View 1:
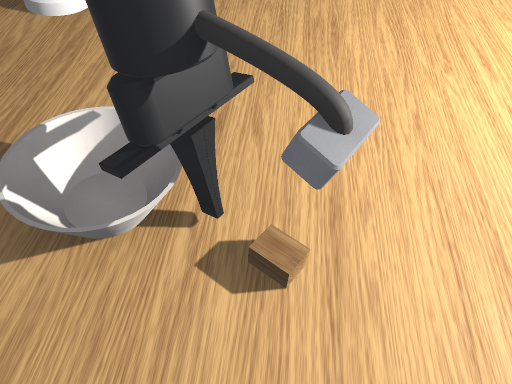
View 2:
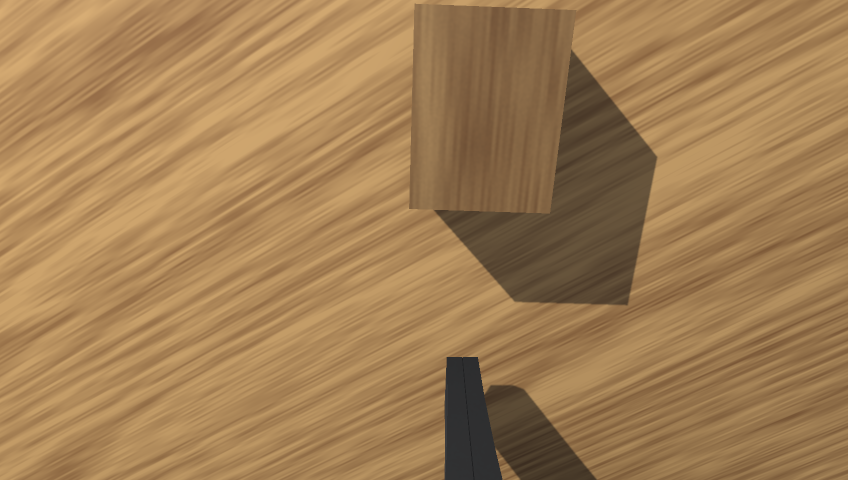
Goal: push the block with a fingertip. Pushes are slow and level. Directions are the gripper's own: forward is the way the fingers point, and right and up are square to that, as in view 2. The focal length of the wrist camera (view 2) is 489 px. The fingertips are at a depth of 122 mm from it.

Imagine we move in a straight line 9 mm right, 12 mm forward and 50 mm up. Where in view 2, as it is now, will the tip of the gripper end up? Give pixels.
(511, 174)

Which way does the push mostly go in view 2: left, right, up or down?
up

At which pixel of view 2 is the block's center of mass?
(480, 110)

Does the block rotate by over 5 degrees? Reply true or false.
true

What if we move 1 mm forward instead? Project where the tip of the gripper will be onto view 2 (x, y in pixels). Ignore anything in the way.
(460, 375)
